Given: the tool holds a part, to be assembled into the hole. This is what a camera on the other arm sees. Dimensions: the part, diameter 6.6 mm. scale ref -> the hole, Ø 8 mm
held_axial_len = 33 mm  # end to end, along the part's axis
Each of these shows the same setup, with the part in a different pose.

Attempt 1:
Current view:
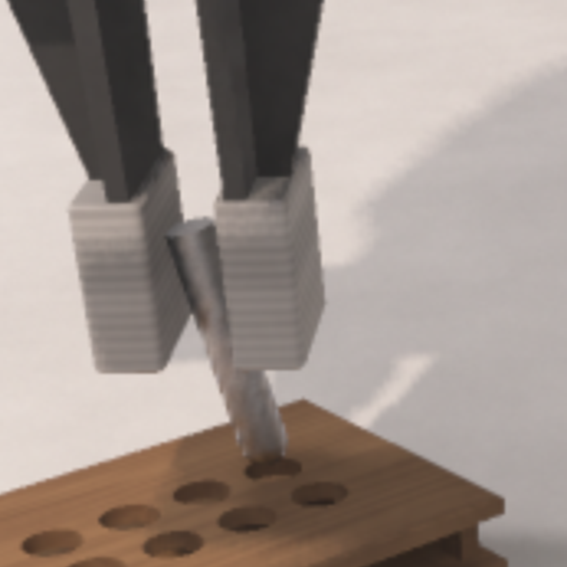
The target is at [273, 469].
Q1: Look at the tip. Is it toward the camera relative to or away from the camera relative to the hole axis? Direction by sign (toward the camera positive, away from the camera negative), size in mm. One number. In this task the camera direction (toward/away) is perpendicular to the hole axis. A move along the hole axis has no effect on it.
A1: +2
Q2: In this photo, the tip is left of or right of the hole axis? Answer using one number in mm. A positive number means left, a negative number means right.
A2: 0
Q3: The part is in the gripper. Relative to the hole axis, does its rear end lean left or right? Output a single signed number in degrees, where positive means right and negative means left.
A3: -12
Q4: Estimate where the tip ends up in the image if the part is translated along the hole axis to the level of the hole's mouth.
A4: [272, 474]

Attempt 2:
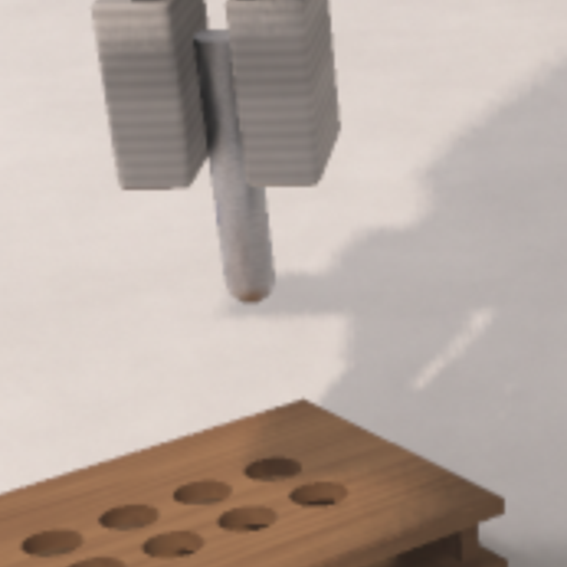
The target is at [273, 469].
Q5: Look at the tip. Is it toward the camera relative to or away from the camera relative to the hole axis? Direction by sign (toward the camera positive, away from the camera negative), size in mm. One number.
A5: 0
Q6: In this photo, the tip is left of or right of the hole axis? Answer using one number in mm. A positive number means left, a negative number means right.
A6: 0
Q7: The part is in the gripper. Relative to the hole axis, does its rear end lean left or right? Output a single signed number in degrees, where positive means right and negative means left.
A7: 0
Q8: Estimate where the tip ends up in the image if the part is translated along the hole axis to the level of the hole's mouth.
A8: [273, 469]

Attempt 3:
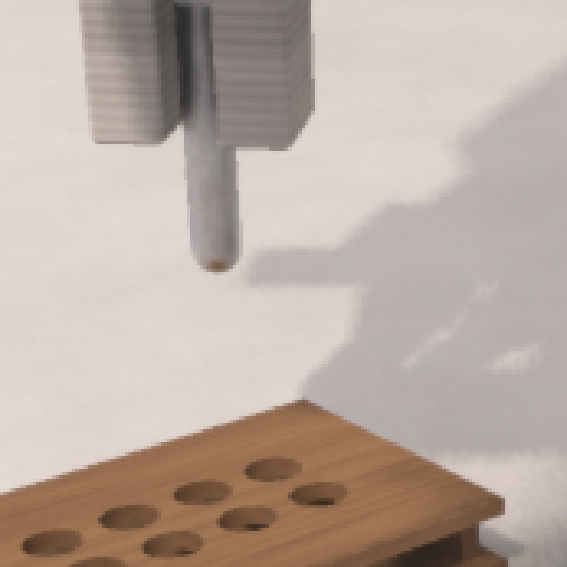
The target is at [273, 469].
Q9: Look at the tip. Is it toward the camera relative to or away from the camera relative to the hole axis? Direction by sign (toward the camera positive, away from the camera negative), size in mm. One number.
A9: -5
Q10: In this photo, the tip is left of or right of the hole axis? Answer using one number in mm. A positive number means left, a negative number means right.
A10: +4
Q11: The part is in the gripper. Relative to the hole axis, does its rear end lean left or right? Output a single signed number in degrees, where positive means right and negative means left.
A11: +4
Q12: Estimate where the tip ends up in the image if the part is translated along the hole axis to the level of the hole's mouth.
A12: [242, 458]

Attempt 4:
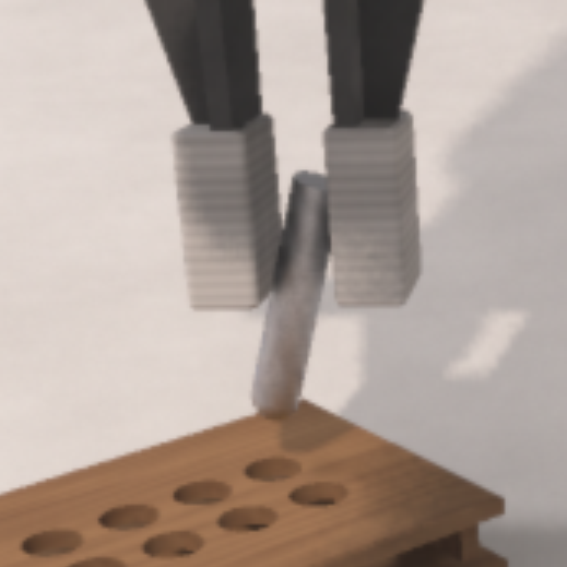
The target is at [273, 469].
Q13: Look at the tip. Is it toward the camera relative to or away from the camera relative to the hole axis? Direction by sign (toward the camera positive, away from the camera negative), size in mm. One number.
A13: -2
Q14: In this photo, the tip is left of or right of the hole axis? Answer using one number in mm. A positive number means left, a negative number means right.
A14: -1
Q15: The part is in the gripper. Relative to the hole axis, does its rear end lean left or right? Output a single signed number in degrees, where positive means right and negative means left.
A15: +17
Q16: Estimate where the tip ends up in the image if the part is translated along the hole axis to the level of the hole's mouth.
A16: [276, 463]

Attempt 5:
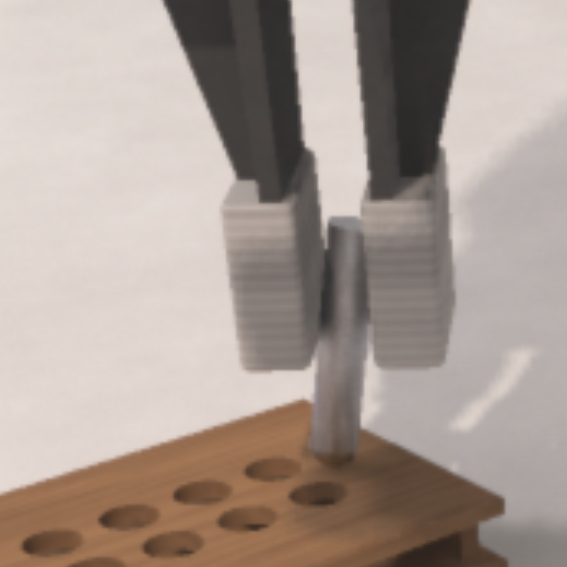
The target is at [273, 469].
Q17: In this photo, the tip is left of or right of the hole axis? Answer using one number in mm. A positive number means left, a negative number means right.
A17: -8
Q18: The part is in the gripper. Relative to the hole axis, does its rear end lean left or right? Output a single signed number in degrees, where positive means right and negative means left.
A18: +10
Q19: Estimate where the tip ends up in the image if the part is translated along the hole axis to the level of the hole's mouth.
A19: [332, 466]

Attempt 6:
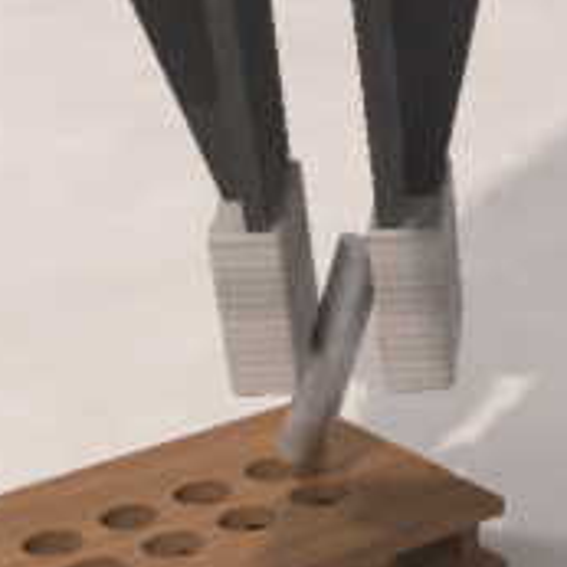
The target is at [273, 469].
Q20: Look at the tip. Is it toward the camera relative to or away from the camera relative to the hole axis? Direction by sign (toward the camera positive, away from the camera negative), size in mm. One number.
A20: +3
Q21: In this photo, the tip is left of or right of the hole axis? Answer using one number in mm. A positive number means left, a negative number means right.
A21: -3
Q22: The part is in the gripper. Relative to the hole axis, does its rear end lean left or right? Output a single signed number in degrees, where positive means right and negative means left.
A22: +21
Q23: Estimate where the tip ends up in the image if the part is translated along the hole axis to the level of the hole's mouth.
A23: [295, 475]

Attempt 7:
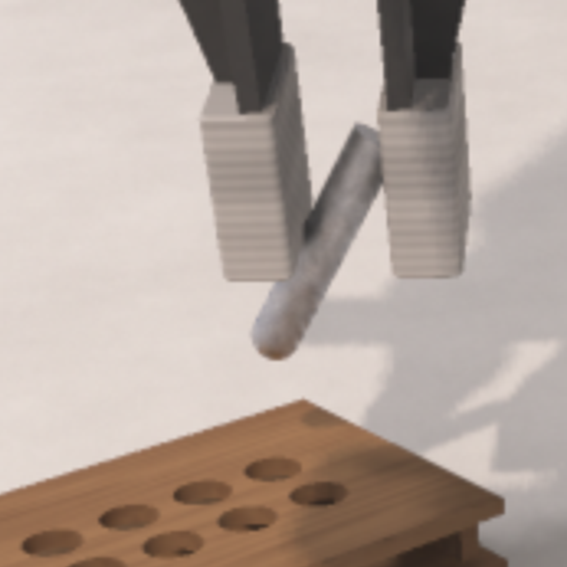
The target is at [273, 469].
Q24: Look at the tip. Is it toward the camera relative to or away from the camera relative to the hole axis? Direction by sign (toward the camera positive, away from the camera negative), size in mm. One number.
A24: -4
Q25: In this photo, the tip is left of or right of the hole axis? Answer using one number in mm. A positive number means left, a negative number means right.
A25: -1
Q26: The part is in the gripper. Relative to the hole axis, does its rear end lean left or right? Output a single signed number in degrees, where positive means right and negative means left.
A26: +32
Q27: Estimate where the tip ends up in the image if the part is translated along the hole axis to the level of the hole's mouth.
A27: [277, 456]

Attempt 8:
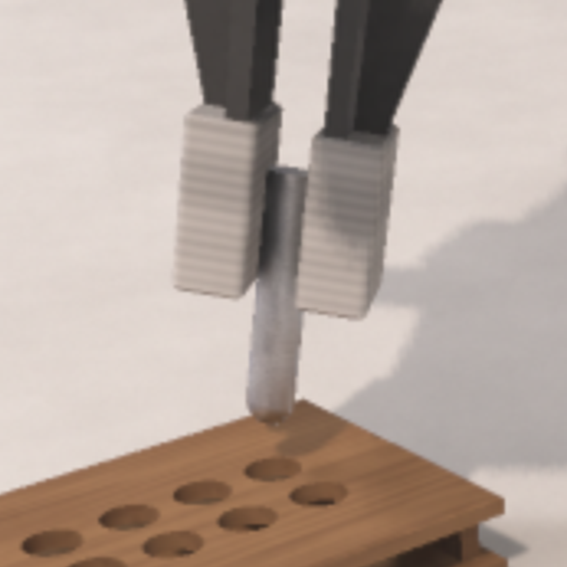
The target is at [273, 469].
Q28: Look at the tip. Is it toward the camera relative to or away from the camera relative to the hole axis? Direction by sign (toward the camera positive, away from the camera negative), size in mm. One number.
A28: 0
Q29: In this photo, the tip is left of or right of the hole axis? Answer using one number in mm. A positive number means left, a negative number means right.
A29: 0
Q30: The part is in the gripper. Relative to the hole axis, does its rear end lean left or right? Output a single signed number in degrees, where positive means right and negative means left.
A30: +12
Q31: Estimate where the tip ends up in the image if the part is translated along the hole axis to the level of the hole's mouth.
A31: [273, 469]
